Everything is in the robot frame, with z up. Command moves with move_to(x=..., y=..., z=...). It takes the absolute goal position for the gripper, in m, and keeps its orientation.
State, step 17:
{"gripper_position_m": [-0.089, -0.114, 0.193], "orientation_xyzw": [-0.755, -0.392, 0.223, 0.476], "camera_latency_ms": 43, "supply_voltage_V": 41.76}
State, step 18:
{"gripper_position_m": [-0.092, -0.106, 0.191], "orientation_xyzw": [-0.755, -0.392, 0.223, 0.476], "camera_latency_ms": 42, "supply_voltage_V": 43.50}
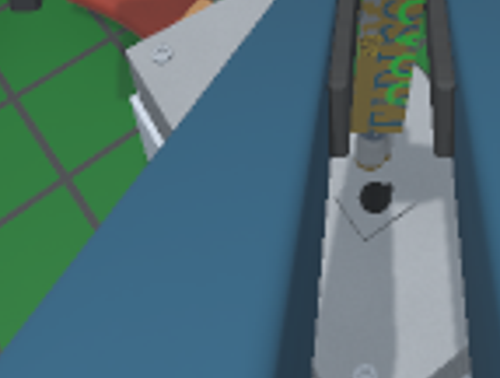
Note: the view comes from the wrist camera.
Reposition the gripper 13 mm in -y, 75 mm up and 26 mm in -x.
move_to(x=-0.118, y=-0.119, z=0.266)
